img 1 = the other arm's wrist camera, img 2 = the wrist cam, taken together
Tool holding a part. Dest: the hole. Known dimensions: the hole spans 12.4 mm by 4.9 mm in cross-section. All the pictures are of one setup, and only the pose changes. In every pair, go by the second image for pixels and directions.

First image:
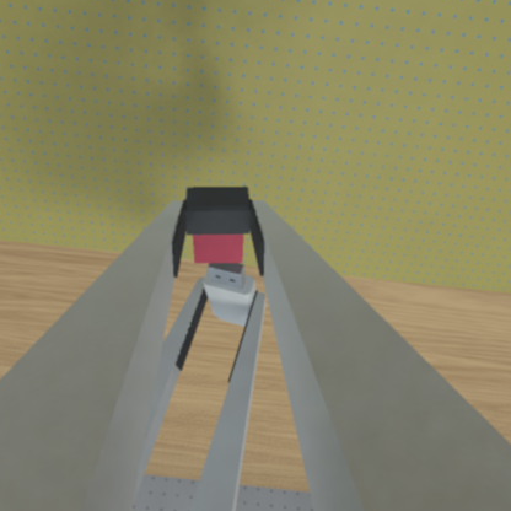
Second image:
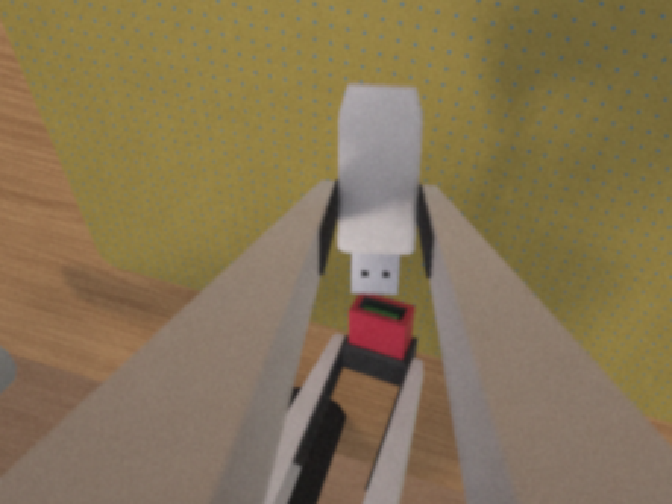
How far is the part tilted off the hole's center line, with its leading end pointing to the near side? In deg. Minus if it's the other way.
17

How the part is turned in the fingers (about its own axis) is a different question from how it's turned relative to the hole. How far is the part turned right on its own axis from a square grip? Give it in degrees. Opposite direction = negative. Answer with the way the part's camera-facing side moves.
0

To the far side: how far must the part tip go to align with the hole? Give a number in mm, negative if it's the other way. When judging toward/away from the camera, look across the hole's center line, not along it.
-0.8

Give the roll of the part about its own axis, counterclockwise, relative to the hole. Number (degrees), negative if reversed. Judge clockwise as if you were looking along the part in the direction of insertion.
20
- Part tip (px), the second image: (374, 290)
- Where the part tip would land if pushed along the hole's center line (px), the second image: (374, 305)

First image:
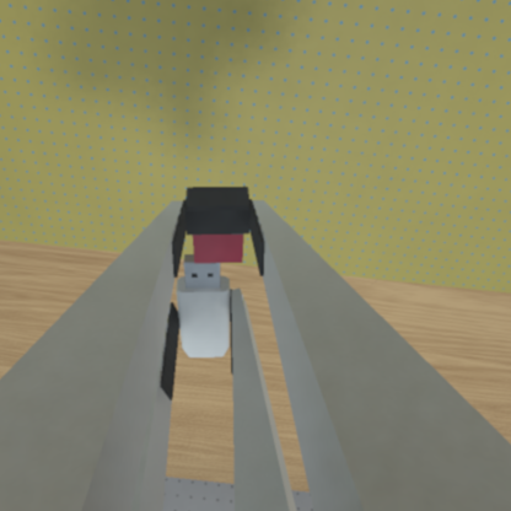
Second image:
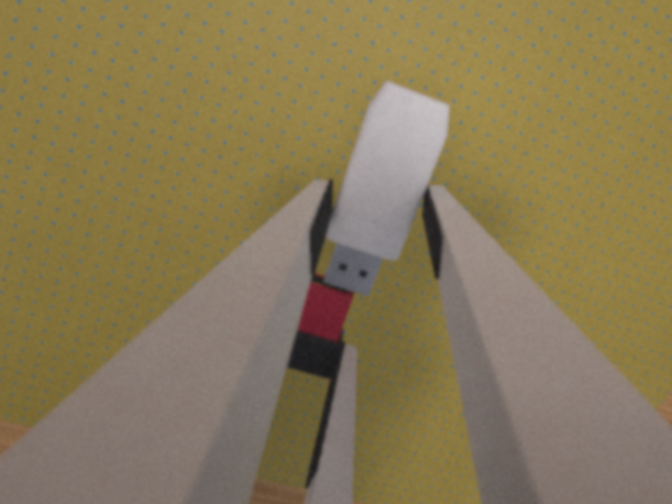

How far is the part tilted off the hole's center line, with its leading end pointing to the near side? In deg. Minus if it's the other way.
-4

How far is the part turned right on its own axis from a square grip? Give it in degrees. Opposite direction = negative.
-1

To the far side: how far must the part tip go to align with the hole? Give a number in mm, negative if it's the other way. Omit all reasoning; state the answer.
0.5

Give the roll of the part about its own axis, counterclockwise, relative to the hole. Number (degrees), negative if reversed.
0
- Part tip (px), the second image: (346, 285)
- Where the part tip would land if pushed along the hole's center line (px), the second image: (345, 289)

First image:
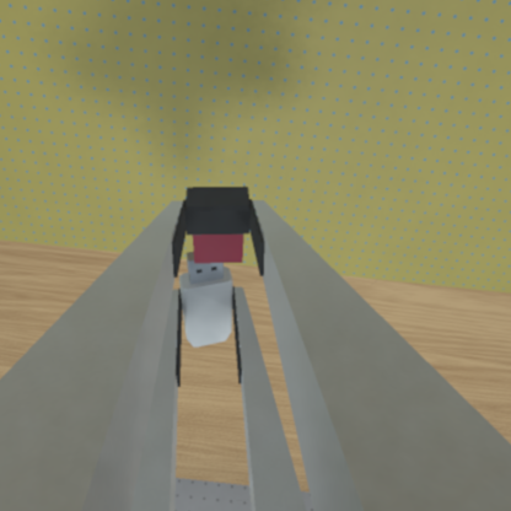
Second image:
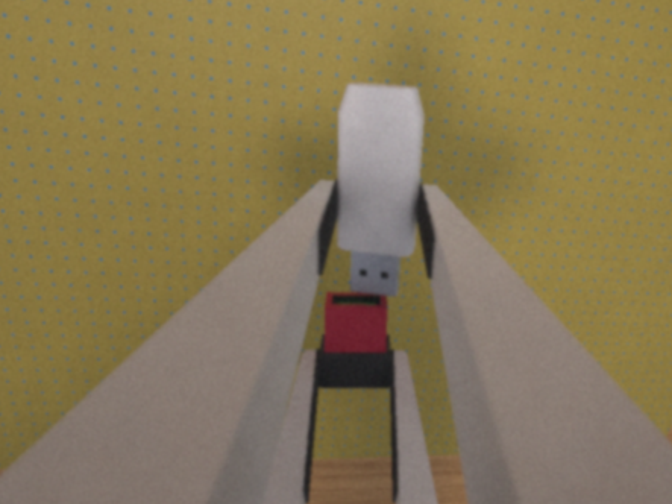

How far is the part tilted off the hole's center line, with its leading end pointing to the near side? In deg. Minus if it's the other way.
0

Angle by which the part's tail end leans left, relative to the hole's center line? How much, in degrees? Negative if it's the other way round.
0

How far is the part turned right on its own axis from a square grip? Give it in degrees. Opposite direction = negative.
-11

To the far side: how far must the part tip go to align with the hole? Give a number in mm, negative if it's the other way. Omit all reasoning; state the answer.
-2.1

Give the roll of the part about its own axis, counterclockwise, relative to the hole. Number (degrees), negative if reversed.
-13
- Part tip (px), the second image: (374, 290)
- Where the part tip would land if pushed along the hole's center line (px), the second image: (374, 296)

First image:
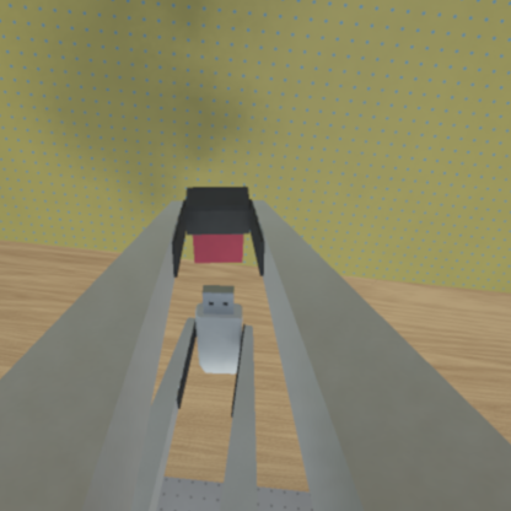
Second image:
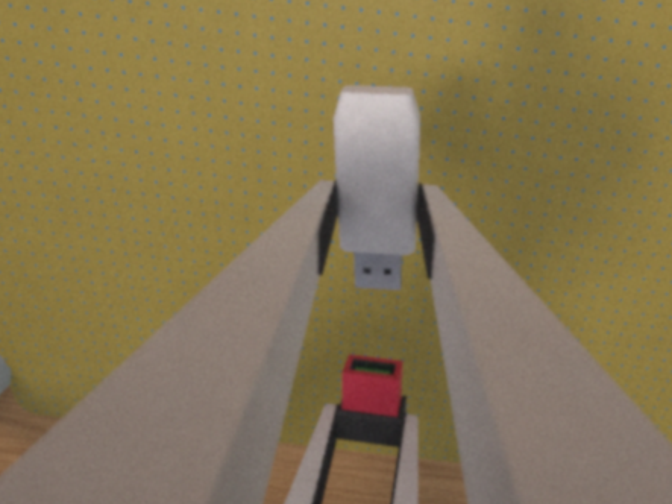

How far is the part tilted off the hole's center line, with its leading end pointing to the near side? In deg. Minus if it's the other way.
-5

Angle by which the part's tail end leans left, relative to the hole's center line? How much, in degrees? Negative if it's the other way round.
1

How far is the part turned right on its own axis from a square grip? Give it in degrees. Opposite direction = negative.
-6

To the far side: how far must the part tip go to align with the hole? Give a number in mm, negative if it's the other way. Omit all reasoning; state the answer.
-4.5

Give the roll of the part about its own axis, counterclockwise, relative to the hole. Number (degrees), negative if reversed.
4
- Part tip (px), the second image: (378, 284)
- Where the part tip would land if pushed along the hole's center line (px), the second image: (377, 356)

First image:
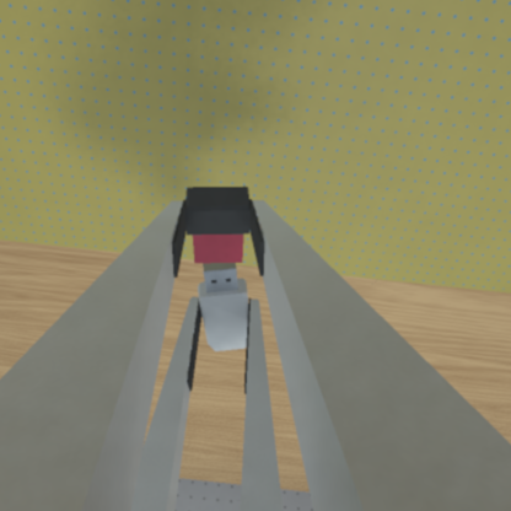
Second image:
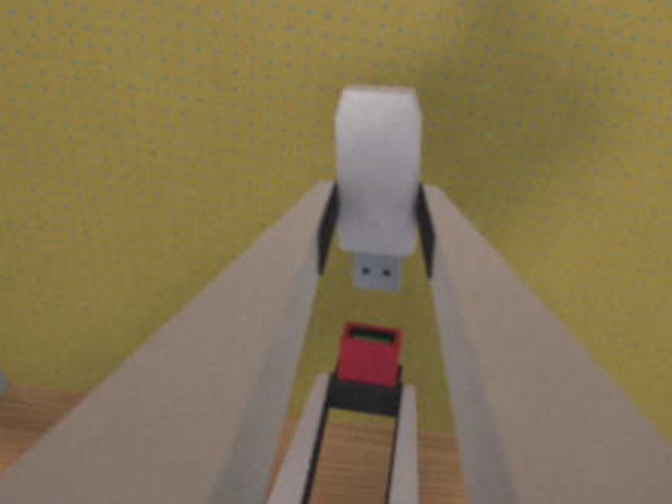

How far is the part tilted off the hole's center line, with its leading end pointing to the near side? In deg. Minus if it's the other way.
0

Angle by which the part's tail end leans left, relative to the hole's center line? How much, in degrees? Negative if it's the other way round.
5

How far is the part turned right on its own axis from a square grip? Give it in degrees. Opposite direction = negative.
-9

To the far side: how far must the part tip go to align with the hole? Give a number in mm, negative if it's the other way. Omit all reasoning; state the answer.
-5.6

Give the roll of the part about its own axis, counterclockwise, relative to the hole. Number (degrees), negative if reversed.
-2
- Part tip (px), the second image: (377, 285)
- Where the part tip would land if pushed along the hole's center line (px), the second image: (373, 321)
